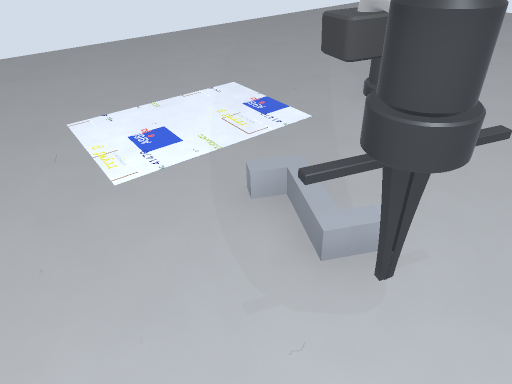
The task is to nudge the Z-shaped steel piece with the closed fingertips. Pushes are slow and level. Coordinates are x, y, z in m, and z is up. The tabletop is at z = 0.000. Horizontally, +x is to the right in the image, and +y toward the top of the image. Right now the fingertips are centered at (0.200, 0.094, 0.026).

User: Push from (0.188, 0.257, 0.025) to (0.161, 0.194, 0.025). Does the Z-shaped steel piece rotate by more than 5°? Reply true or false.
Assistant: true
